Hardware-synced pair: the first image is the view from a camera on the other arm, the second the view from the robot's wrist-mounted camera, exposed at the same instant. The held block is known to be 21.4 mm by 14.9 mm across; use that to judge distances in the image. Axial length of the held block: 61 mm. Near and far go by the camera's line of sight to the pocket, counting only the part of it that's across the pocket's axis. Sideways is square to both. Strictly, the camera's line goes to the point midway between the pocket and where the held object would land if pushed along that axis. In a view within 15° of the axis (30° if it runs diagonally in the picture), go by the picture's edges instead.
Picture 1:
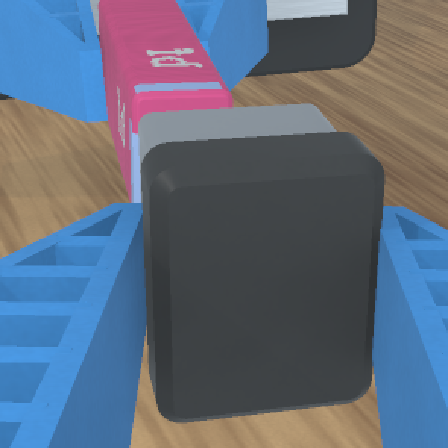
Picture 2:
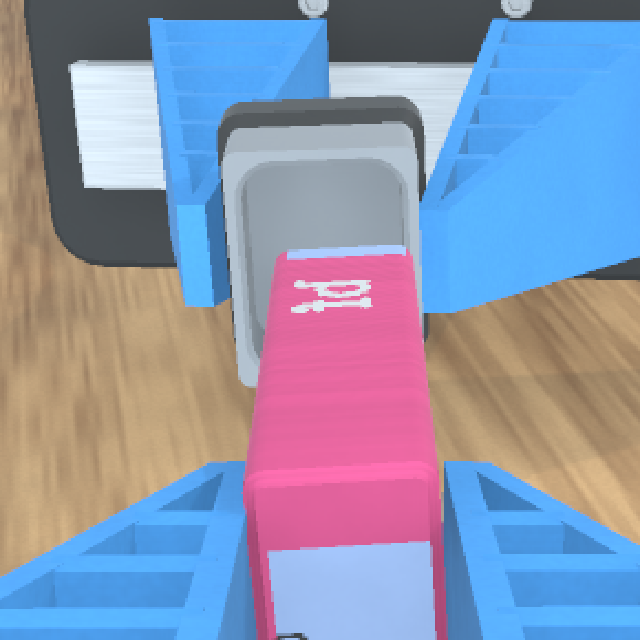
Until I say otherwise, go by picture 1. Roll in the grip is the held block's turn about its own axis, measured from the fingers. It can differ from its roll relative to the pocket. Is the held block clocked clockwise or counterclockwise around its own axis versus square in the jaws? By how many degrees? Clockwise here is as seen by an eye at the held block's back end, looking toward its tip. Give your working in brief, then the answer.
Across its tip, its midline runs from (140, 162) to (226, 159)
Square in the fingers, that would run from (140, 165) to (226, 156)
So it's rolled about 4° counterclockwise
=> counterclockwise, 4 degrees
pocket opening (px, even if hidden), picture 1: (231, 216)
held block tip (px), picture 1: (183, 160)
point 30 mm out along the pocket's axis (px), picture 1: (193, 139)
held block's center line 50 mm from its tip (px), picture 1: (144, 64)
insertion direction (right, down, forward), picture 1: [0.24, 0.44, -0.87]
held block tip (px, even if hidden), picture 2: (349, 339)
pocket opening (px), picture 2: (325, 270)
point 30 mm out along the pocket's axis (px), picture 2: (324, 354)
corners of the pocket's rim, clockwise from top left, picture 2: (238, 168), (401, 162), (408, 366), (254, 373)
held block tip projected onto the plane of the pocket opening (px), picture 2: (347, 276)
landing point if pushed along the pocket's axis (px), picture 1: (211, 223)
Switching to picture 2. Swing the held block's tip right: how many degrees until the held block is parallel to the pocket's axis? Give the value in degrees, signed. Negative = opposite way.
0
